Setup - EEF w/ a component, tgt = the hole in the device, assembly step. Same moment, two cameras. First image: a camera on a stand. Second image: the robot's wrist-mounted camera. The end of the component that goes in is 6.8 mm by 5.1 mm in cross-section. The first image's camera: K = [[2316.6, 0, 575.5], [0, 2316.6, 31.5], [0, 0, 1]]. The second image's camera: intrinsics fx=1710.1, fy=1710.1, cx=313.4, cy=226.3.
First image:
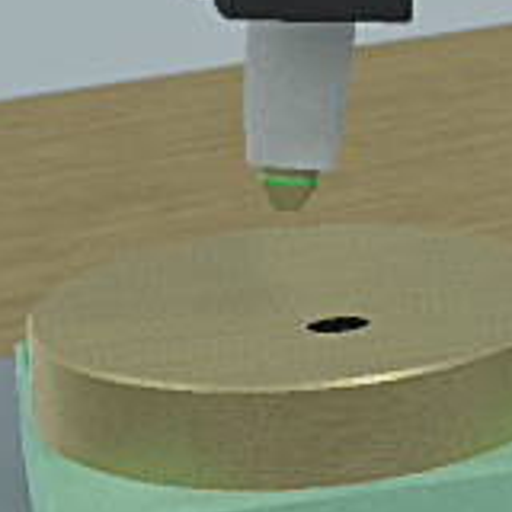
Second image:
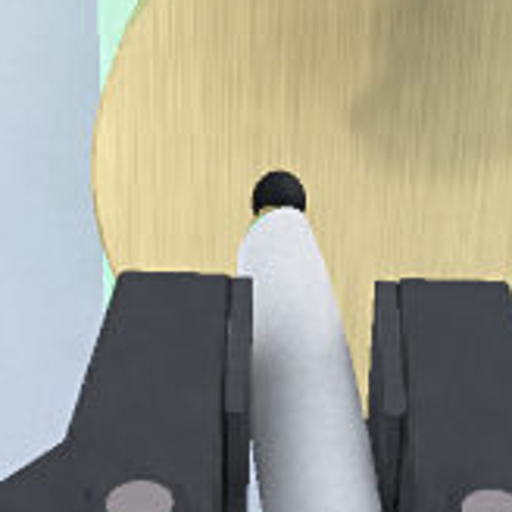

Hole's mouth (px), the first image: [338, 324]
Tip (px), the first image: [287, 210]
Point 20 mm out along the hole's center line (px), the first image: [329, 166]
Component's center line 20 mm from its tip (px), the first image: [299, 44]
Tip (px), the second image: [267, 218]
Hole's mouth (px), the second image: [278, 202]
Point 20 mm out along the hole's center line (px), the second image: [270, 289]
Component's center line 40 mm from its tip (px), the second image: [320, 502]
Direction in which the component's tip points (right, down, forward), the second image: [-0.13, -0.59, 0.80]
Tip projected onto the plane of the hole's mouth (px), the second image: [273, 155]
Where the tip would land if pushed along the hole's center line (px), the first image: [294, 331]

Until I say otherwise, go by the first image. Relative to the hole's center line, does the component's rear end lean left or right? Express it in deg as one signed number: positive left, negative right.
-7

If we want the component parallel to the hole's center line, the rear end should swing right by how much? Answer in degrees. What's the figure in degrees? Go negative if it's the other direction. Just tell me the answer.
-7

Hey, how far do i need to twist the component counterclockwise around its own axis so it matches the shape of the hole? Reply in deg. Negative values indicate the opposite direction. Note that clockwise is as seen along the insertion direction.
+21

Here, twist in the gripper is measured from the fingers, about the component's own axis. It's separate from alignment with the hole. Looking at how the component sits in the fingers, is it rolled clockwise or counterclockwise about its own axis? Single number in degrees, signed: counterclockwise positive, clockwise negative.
-22

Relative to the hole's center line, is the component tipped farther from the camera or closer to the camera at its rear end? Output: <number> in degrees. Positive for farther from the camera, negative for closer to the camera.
+10

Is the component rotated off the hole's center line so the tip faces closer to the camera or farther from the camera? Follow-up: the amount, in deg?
Closer, 10°

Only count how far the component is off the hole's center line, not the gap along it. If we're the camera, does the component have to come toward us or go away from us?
away from us
